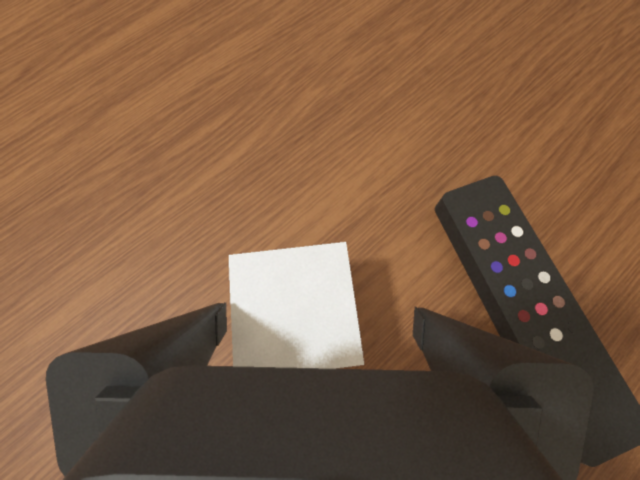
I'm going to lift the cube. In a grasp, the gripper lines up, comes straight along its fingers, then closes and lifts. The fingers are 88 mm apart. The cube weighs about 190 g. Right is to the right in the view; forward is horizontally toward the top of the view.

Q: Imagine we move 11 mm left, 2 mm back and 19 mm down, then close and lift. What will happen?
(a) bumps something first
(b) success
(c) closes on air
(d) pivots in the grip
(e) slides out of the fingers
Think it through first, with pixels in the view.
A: Open fingertips: (214, 325) and (383, 329)
Their height above the table: 43 mm
Way in: clear.
The fingers overlap it by 24 mm from their tips.
Width at the pads: 62 mm
Once gripped, the pads press on it about 10° from head-on.
Weight: about 190 g
Center of mass: (296, 315)
The pads can hold that.
Answer: b

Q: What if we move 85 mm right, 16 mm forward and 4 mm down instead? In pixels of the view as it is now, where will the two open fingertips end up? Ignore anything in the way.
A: (403, 284) and (580, 288)

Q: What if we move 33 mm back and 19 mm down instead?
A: (230, 389) and (409, 394)

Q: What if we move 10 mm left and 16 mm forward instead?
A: (208, 283) and (389, 287)

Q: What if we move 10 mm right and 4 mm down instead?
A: (249, 317) and (432, 321)

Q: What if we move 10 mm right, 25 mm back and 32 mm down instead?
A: (255, 371) and (420, 375)

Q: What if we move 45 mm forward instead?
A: (234, 227) and (405, 231)

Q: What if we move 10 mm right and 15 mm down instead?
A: (254, 320) and (426, 324)

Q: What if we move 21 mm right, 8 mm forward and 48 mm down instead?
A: (282, 313) and (428, 317)
